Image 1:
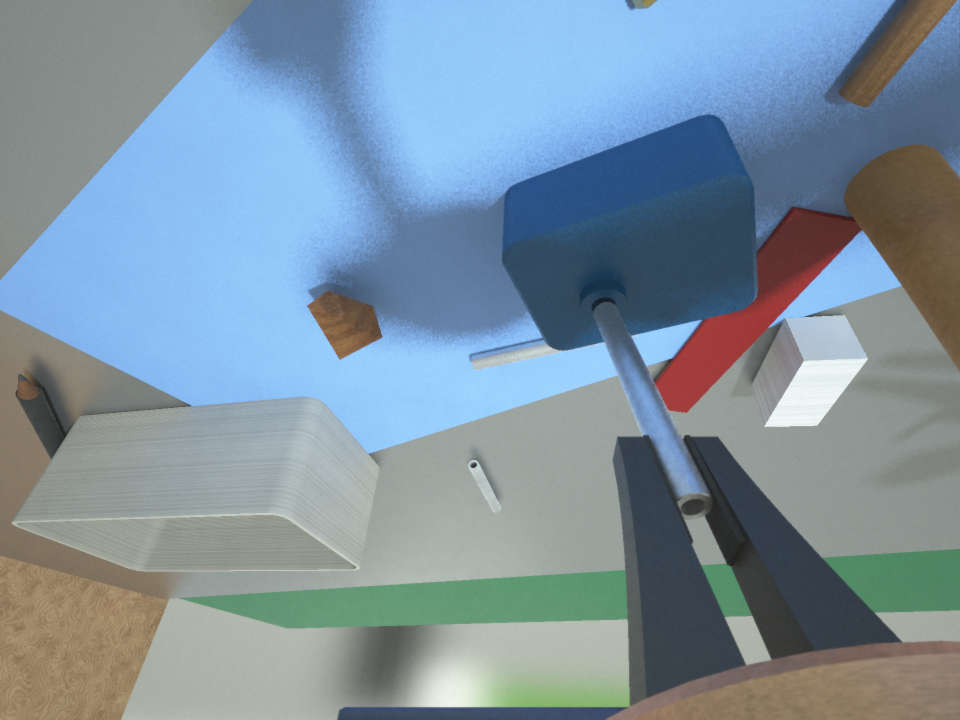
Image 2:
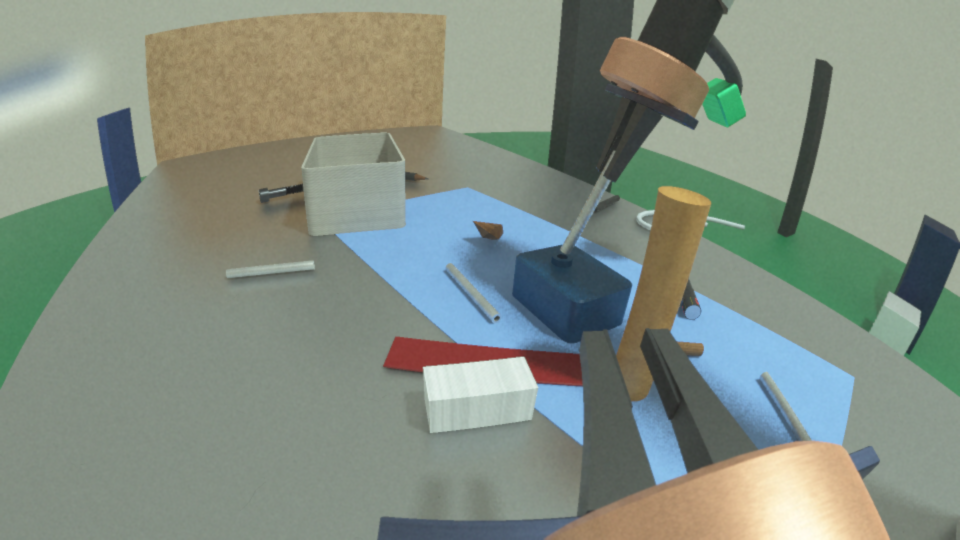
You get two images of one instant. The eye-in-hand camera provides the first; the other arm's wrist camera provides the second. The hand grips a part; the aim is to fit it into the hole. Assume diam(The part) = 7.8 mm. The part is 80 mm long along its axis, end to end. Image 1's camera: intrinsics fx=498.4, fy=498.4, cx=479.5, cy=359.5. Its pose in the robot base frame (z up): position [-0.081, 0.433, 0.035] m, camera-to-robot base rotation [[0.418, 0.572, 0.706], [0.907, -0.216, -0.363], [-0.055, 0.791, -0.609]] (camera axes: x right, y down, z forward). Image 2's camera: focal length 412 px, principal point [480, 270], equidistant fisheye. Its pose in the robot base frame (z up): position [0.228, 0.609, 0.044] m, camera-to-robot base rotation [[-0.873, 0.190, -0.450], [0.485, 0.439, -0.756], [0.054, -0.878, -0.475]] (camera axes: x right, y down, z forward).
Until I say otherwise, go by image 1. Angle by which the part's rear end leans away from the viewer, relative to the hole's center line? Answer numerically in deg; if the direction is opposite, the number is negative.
-18
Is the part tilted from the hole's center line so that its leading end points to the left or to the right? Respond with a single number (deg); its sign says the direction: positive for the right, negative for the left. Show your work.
Leading end at [605, 312]
50 mm back along its center line: [649, 409]
If it were straight, that would be at [624, 451]
The difference has a component of 29.2 px to the right
At about 4.11 px/mm, that's 29.2 / 4.11 = 7.1 mm
Its rear end leans asin(7.1 / 50) = 8° that way, so its leading end points to the left
=> -8
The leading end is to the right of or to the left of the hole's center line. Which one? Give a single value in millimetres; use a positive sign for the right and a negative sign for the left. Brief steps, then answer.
Leading end at [605, 312], hole at [603, 306]
Gap along the axis ≈ 4.1 mm
Pushed straight in, it lands at [604, 303]
Its miss has a component of 0.8 px to the right
Scale that way ≈ 3.11 px/mm
Offset = 0.8 / 3.11 = 0.3 mm
=> 0.3
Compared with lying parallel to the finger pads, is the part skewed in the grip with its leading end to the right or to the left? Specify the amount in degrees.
0 degrees
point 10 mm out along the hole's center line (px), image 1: [606, 328]
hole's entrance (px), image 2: [562, 256]
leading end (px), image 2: [564, 251]
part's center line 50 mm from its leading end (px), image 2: [598, 191]
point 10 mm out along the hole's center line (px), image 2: [564, 244]
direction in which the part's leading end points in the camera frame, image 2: [-0.38, 0.80, 0.46]
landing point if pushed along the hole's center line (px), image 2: [564, 256]
